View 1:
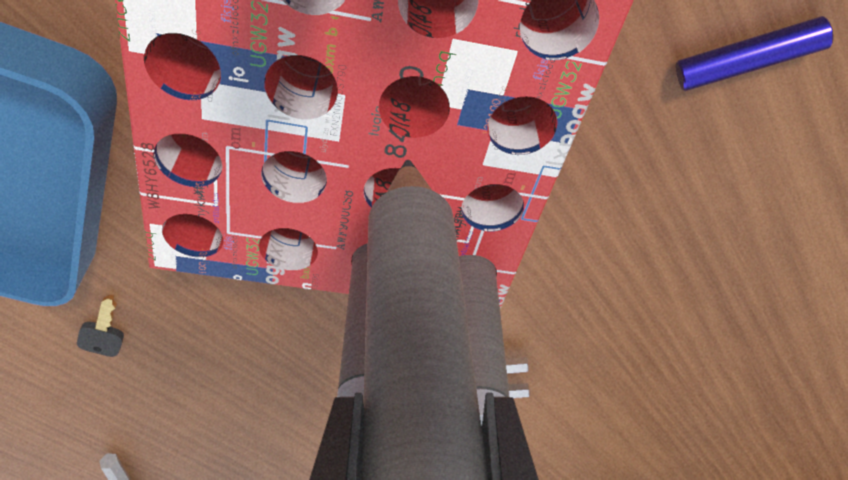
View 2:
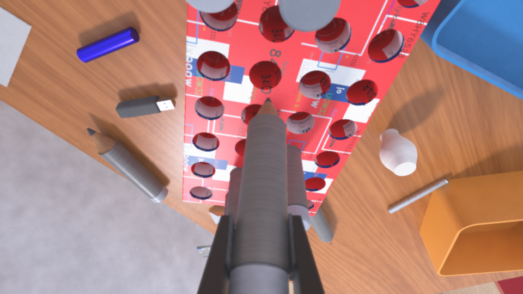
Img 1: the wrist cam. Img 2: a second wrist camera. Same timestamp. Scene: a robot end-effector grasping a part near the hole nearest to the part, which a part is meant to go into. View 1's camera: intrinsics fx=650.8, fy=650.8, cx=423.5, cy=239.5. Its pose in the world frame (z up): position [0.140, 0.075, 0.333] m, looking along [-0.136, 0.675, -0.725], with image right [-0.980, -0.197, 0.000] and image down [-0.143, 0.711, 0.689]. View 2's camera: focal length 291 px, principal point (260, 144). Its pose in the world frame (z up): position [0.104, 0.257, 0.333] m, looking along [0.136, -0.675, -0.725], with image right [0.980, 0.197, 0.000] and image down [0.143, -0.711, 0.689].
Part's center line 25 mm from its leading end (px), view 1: (411, 226)
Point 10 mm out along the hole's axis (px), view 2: (265, 84)
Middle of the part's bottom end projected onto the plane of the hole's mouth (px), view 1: (409, 109)
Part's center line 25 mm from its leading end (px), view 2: (266, 131)
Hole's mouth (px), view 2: (265, 75)
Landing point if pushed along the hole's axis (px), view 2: (267, 75)

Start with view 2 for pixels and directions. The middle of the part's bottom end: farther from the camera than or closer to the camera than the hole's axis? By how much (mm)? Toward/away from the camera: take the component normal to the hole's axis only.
0.3 mm closer

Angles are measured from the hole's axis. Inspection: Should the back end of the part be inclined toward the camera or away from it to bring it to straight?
The back end should be inclined 3° toward the camera.

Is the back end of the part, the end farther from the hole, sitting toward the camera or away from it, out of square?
Away from it
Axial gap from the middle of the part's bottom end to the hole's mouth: 24.3 mm
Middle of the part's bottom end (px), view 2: (268, 98)
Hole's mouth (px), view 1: (414, 108)
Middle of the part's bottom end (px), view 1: (407, 162)

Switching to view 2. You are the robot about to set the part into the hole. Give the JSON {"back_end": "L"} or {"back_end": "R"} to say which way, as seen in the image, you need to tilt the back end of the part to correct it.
{"back_end": "R"}

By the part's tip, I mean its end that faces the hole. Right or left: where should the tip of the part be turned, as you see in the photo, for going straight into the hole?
left
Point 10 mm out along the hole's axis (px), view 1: (413, 128)
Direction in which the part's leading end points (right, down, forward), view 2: [0.05, -0.73, 0.69]

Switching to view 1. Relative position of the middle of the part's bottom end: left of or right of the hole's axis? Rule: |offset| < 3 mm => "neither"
neither

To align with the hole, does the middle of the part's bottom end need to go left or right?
Right

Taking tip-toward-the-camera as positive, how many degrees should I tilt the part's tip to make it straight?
3 degrees

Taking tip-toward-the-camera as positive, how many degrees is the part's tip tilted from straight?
-3 degrees
